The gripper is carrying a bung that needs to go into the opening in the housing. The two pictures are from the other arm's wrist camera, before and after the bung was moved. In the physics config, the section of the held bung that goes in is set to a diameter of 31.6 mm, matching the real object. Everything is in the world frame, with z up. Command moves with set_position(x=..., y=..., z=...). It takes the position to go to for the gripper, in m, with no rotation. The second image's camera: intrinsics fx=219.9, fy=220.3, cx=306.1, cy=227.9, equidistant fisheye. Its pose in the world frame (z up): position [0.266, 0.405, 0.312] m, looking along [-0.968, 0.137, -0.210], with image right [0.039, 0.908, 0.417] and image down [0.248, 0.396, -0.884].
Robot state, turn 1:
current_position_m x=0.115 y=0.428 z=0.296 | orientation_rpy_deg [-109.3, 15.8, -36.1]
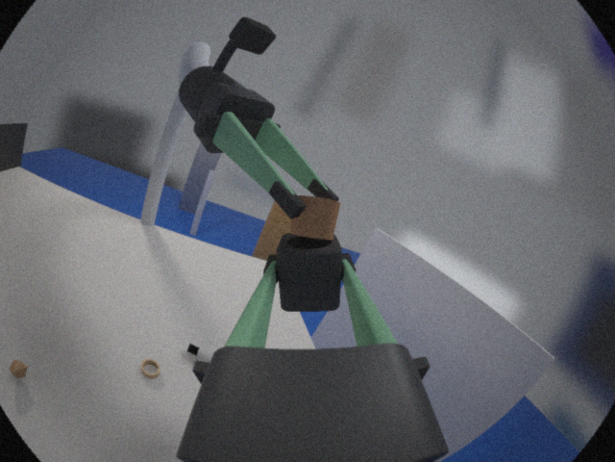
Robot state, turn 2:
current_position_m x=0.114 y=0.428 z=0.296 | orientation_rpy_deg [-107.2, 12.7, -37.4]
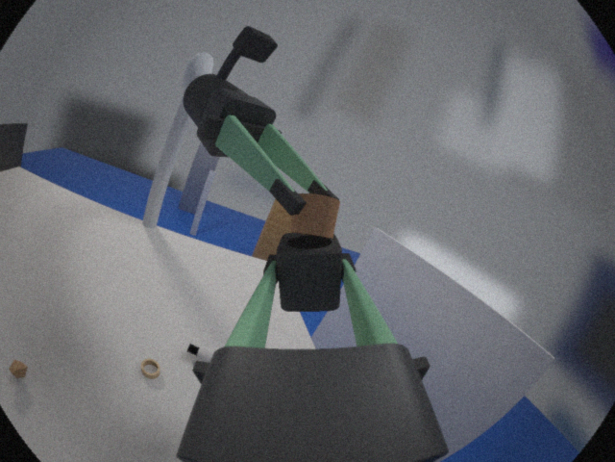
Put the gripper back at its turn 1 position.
set_position(x=0.115, y=0.428, z=0.296)
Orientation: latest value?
[-107.2, 12.7, -37.4]
